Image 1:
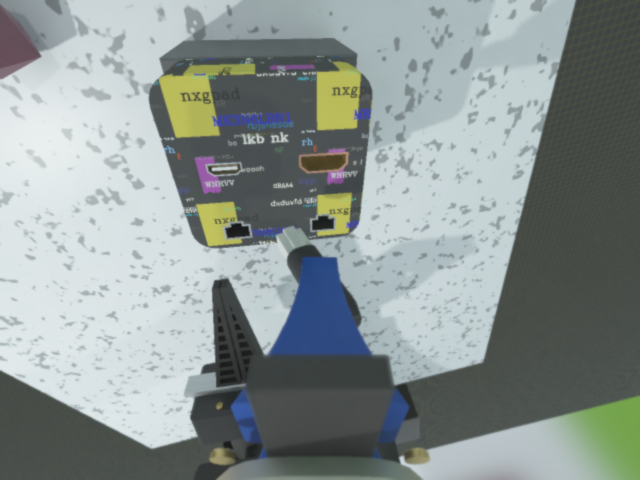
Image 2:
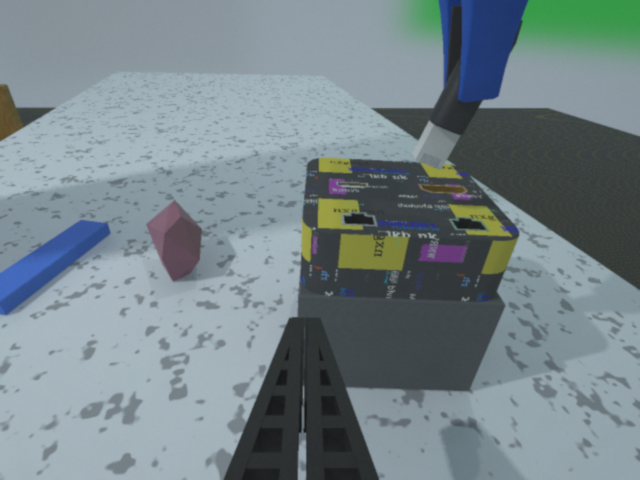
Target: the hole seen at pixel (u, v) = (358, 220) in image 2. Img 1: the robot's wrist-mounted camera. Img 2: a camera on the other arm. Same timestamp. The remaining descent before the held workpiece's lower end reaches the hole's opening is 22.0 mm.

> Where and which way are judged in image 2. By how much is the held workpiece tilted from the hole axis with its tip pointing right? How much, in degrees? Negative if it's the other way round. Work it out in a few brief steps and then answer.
Tip at [425, 162]
20 mm back along its center line: [451, 114]
If it were straight, that would be at [436, 111]
The difference has a component of 16.1 px right
At about 2.74 px/mm, that's 16.1 / 2.74 = 5.9 mm
Its tail end leans asin(5.9 / 20) = 17° that way, so its tip points left
=> -17

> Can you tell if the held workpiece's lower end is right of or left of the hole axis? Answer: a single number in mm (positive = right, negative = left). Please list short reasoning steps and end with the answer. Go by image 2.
Tip at [425, 162], hole at [358, 220]
Gap along the axis ≈ 22.0 mm
Pushed straight in, it lands at [415, 210]
Its miss has a component of 54.2 px right
Scale that way ≈ 2.39 px/mm
Offset = 54.2 / 2.39 = 22.7 mm
=> 22.7

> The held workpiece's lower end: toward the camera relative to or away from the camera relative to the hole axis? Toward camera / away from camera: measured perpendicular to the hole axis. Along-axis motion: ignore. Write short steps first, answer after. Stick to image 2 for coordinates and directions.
Image 2: tip at [425, 162], hole at [358, 220]
Image 1: tip at [288, 236], hole at [237, 231]
Let g be the gap along the axis, d the offset away from image 2's camera, and s the offset to the right in image 2
s ≈ 22.7 mm
In image 2 it looks 26.4 mm out along the axis: 0.88 g + 0.47 d - 0.04 s = 26.4
In image 1 it looks 0.1 mm out along the axis: 0.61 g - 0.79 d = 0.1
Solving: g = 22.0 mm, d = 16.9 mm
=> away
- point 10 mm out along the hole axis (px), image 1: [236, 244]
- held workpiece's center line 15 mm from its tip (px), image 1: [301, 256]
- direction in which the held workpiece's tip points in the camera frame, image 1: [-0.44, -0.57, 0.69]
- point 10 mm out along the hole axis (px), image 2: [361, 198]
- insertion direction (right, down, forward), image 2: [-0.05, 0.85, 0.53]
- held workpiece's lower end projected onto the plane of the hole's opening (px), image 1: [285, 210]

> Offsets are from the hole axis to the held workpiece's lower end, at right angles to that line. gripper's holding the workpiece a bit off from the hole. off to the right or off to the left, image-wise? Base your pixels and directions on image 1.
to the right

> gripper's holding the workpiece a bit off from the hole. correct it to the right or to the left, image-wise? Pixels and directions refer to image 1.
to the left
